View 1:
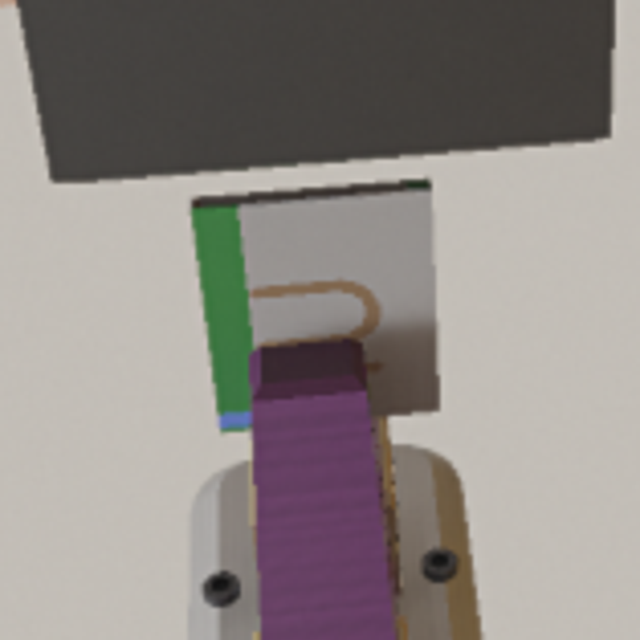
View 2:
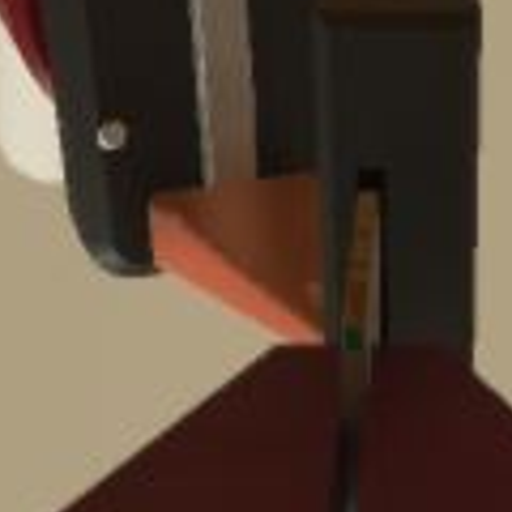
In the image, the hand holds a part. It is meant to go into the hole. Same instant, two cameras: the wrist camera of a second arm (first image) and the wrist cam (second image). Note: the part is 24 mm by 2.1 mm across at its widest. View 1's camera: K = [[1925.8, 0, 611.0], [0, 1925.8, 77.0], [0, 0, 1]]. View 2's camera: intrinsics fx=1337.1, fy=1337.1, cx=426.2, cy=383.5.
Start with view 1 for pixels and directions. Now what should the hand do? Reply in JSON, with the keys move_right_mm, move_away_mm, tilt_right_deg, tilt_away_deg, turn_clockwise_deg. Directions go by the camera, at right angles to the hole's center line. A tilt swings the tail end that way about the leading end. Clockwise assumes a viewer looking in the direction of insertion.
{"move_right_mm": -0.6, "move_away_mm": 0.0, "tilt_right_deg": 0, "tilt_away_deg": 0, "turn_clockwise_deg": 0}

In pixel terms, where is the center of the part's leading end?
(311, 192)

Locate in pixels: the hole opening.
(301, 137)

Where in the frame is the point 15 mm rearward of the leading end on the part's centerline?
(321, 303)

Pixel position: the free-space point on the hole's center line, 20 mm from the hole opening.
(314, 289)

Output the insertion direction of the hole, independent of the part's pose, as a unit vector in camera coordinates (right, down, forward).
[0.02, -0.81, -0.59]

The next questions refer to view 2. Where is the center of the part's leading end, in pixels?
(370, 293)

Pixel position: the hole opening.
(373, 271)

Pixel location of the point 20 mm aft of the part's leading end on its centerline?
(362, 378)

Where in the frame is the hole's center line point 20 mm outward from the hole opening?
(365, 350)

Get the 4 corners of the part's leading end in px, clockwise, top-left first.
(358, 191), (378, 191), (381, 386), (363, 386)

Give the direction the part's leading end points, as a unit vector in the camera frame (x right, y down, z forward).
[0.00, -0.48, 0.88]

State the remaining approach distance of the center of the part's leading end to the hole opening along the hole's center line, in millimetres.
7.1 mm

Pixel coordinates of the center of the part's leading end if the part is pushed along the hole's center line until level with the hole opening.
(373, 267)

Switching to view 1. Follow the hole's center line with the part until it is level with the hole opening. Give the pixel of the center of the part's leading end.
(306, 137)

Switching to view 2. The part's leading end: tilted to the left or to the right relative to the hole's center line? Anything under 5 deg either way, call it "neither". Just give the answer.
neither
